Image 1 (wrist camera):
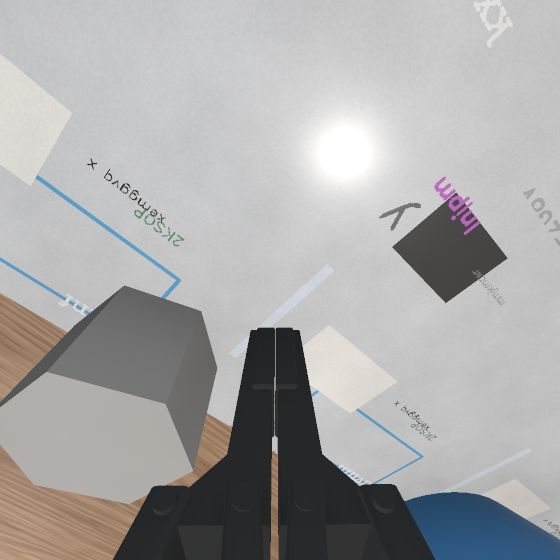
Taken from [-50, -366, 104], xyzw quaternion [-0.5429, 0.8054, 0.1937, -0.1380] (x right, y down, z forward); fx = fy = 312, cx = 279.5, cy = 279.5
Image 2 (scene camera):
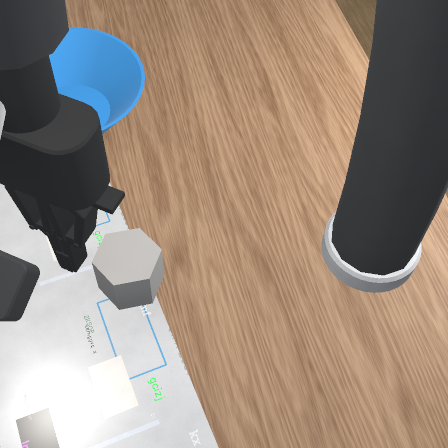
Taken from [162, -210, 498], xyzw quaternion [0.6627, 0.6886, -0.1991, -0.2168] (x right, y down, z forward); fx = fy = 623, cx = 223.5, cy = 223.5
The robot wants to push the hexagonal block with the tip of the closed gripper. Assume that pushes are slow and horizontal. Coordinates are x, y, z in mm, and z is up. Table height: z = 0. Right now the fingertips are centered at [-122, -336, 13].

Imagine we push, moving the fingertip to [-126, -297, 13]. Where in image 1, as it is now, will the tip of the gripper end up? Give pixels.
[188, 388]

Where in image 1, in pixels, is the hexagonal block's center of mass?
[126, 388]

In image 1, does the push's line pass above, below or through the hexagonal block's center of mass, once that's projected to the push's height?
Below it

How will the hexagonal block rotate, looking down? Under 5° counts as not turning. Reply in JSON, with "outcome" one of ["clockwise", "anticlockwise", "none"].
{"outcome": "clockwise"}

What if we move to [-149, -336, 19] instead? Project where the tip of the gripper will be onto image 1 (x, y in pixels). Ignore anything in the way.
[301, 412]

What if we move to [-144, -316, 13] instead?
[249, 404]

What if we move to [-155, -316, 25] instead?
[260, 446]

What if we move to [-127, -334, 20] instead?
[275, 375]
